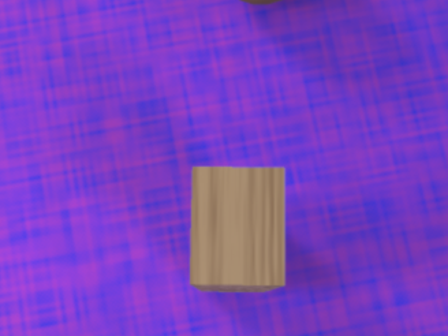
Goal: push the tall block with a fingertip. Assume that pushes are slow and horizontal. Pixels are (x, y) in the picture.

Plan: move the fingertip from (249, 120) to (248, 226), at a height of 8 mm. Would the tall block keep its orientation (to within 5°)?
No.
